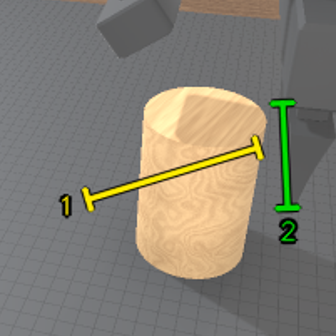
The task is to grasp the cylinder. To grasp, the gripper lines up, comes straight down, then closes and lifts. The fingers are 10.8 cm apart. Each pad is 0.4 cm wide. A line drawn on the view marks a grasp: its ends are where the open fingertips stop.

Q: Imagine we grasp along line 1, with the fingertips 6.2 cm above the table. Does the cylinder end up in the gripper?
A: Yes
